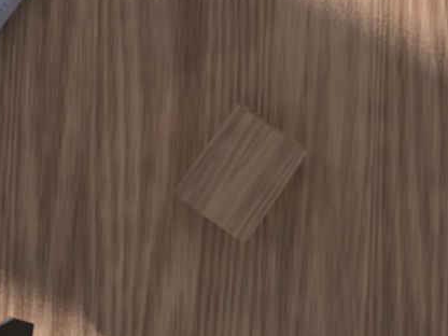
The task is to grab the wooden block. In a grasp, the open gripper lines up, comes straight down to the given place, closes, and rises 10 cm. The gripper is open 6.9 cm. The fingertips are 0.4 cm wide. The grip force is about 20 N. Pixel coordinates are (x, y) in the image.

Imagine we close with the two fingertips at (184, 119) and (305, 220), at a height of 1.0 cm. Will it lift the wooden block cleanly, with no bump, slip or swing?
Yes
